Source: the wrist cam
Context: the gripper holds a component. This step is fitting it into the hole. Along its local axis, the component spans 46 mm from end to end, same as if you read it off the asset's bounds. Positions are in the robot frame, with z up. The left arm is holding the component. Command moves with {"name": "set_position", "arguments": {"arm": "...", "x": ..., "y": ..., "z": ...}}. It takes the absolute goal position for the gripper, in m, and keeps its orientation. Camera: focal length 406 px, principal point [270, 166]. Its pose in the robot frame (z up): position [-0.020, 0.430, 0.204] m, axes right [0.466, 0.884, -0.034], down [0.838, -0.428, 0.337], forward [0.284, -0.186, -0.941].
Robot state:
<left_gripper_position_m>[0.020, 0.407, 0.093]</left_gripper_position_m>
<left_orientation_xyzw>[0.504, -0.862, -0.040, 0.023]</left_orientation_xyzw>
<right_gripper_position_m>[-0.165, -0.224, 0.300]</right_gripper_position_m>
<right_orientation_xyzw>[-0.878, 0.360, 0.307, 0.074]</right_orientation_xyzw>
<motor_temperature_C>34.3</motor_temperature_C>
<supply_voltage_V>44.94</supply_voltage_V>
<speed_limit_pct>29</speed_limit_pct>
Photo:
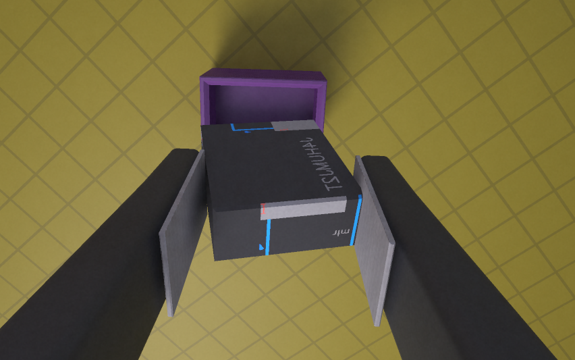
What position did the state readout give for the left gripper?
[0.020, 0.407, 0.093]
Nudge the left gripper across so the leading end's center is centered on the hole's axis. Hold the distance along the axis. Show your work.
Now at [0.020, 0.407, 0.093]
Move by [-0.002, 0.001, 0.000]
x: 0.020 - 0.002 = 0.018
y: 0.407 + 0.001 = 0.408
z: 0.093 + 0.000 = 0.093
So: {"name": "set_position", "arguments": {"arm": "left", "x": 0.018, "y": 0.408, "z": 0.093}}
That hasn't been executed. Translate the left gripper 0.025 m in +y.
{"name": "set_position", "arguments": {"arm": "left", "x": 0.020, "y": 0.432, "z": 0.093}}
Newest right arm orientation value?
[-0.878, 0.360, 0.307, 0.074]
